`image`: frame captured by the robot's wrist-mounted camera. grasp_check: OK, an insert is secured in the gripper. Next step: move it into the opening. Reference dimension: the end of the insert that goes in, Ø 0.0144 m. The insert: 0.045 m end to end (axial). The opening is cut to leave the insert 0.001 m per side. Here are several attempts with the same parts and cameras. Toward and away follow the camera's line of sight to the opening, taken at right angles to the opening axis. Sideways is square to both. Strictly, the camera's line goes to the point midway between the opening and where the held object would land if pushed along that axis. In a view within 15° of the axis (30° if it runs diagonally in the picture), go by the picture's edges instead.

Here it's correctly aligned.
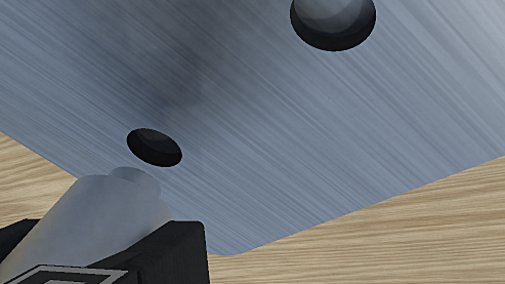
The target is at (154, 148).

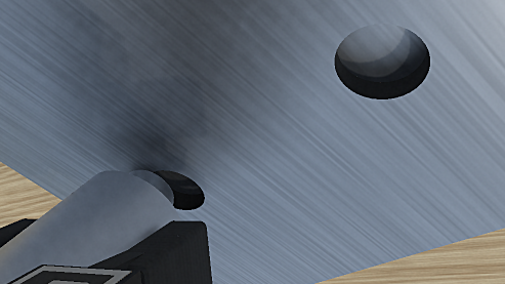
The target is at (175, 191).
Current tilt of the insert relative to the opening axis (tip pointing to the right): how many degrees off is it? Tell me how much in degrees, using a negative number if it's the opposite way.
8

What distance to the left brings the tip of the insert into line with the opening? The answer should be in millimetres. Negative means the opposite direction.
-5.9

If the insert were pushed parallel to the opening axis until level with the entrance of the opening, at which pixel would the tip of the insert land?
(153, 184)

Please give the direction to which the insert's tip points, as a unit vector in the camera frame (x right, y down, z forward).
[0.31, -0.48, 0.82]

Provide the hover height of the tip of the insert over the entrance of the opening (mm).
1.5 mm

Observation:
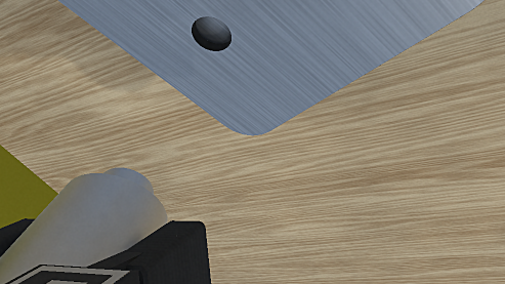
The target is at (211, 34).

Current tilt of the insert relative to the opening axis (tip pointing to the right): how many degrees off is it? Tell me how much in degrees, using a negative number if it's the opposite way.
-1

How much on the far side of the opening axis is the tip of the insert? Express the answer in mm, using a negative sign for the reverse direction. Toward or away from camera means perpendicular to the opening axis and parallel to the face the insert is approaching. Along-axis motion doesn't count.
0.6

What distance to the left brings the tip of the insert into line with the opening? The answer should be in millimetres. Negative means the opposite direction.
-0.7

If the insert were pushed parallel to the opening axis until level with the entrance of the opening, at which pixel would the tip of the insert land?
(209, 34)

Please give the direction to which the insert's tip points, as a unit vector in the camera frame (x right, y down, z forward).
[0.12, -0.57, 0.81]

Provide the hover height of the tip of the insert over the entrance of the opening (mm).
70.6 mm

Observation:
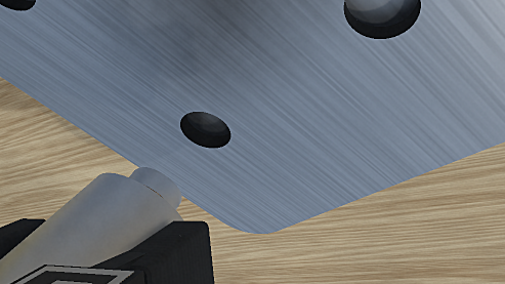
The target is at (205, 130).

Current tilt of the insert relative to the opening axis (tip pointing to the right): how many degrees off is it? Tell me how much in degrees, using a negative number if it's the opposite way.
10

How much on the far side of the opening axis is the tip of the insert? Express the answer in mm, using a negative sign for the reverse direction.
-4.2

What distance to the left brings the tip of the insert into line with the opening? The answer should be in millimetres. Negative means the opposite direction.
-5.6

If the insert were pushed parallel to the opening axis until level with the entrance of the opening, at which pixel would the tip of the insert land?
(192, 115)

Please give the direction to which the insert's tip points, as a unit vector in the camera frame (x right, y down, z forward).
[0.39, -0.60, 0.70]

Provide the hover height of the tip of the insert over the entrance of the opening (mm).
25.3 mm

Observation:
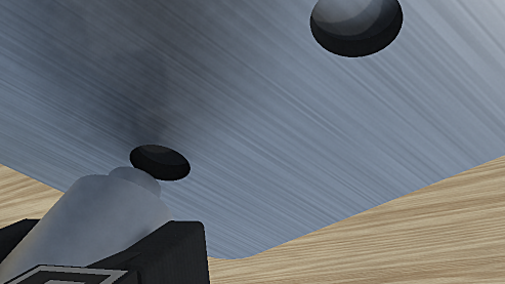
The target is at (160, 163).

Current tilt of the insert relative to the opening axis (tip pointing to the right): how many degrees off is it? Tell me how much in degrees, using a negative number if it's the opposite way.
6

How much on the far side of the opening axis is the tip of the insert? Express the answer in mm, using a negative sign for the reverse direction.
3.2

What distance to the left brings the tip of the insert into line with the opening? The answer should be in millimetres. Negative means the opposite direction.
-4.1

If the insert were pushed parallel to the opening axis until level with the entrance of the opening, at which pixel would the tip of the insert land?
(142, 165)

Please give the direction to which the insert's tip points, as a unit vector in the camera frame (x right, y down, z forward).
[0.19, -0.62, 0.76]

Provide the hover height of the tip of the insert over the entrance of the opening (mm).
5.5 mm

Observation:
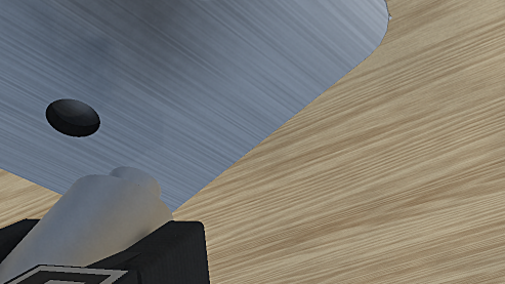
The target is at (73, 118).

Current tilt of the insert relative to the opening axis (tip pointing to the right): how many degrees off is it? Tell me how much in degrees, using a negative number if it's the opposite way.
10

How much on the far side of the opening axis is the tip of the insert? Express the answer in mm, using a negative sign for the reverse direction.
-13.7

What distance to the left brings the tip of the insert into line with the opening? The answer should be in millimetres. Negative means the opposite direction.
22.3

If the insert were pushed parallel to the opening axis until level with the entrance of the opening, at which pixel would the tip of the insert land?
(155, 111)

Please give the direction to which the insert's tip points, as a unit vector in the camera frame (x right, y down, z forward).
[0.19, -0.62, 0.76]

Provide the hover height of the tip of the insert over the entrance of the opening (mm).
27.8 mm

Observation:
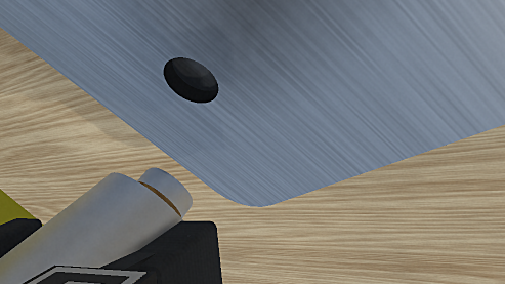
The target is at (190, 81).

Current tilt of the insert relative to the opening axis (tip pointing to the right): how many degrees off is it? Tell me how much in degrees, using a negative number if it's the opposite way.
10

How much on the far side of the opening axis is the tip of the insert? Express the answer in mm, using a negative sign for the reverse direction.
10.0

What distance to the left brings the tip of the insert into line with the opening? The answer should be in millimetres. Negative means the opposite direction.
9.8

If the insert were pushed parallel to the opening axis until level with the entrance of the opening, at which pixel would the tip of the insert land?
(209, 117)

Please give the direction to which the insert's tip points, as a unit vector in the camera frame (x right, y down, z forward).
[0.50, -0.61, 0.62]

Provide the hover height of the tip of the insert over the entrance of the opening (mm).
24.2 mm

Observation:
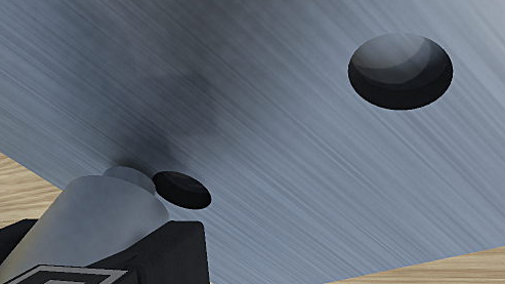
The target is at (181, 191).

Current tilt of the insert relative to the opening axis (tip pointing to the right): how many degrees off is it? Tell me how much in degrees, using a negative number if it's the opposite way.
-5

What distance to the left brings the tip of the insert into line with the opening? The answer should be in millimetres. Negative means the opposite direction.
-12.8

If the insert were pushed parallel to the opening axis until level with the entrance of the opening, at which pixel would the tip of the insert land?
(132, 178)

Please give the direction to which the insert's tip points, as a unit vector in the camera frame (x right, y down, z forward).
[0.14, -0.64, 0.76]

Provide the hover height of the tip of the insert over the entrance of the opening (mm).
1.2 mm
